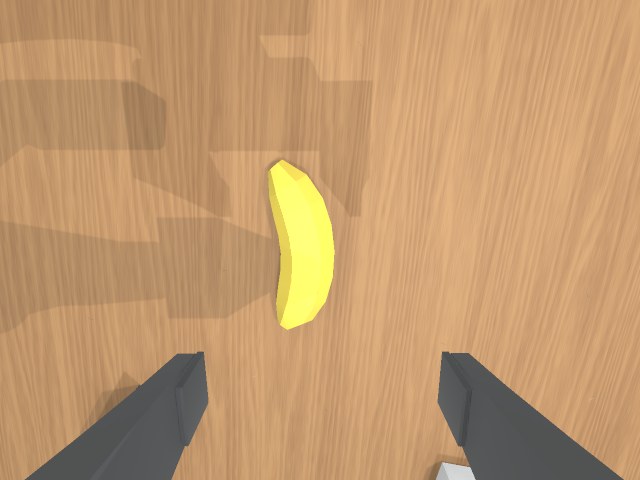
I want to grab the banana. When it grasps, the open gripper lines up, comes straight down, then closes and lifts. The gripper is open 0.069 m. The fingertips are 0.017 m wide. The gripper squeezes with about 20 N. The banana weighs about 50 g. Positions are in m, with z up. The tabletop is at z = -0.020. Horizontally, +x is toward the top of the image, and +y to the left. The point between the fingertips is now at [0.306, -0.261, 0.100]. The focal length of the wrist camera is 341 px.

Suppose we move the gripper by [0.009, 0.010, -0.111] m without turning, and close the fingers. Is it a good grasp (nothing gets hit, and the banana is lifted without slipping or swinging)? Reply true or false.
true

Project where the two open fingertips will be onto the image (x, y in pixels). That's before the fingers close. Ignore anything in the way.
[249, 249] and [363, 249]
